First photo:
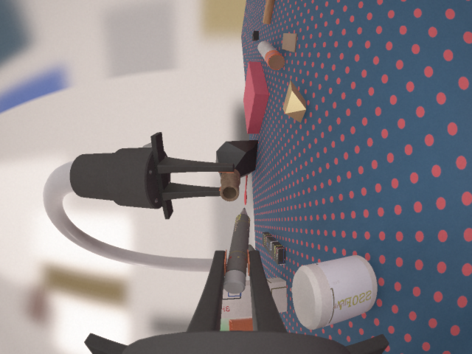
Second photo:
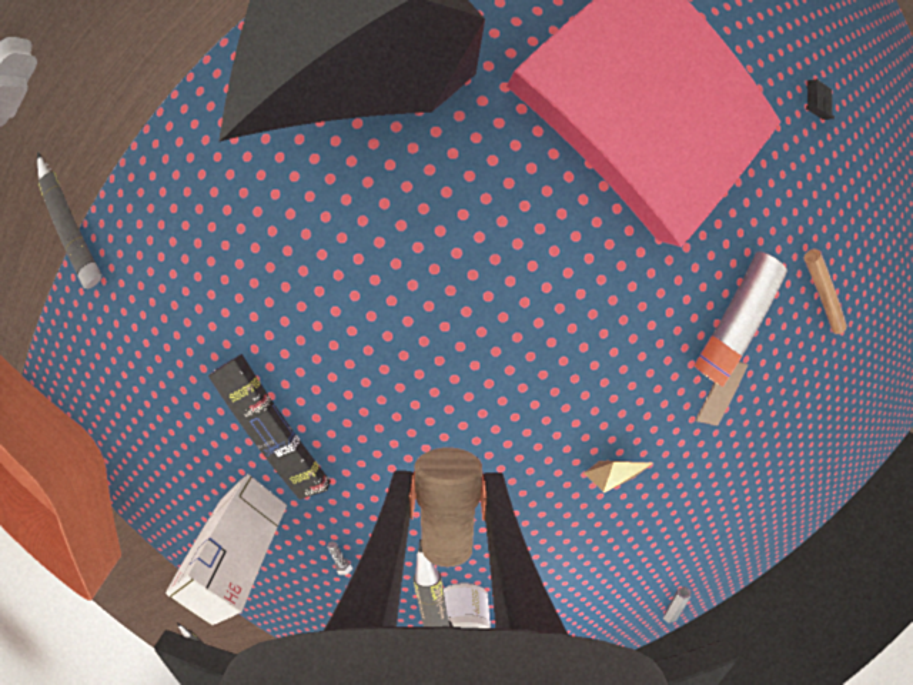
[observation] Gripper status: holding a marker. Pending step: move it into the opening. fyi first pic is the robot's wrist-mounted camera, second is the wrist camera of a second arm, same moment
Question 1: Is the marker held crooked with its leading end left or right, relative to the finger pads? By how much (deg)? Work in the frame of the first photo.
Right, 5.1 degrees
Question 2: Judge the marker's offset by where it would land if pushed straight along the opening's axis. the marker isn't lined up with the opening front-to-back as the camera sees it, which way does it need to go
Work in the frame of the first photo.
forward, toward the camera
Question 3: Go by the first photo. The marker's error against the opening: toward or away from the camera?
Away
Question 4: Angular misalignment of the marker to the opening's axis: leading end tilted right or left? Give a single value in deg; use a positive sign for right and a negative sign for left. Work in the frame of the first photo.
5.1
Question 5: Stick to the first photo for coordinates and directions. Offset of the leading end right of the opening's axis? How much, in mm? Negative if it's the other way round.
14
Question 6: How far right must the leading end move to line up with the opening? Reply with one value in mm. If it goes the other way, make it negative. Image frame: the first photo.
-14
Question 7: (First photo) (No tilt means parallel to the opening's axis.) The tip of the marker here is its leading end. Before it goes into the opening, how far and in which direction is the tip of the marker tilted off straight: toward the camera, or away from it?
6.2° away from the camera
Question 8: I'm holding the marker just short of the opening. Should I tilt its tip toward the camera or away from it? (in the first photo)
Toward the camera.
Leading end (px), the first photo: [244, 208]
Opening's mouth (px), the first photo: [229, 193]
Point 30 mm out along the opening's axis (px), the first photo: [228, 211]
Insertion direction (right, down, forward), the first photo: [0.01, -0.42, 0.91]
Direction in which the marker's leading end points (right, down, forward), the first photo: [0.09, -0.32, 0.94]
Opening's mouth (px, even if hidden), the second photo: [447, 549]
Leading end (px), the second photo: [420, 540]
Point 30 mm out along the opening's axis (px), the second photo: [446, 599]
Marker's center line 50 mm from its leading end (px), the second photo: [434, 618]
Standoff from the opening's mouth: 9 mm
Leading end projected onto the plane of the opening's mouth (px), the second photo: [420, 524]
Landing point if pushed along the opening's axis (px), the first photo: [244, 203]
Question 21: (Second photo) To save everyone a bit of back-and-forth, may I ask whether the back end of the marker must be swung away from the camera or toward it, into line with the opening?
Away
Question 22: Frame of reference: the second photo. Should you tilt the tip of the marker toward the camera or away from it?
toward
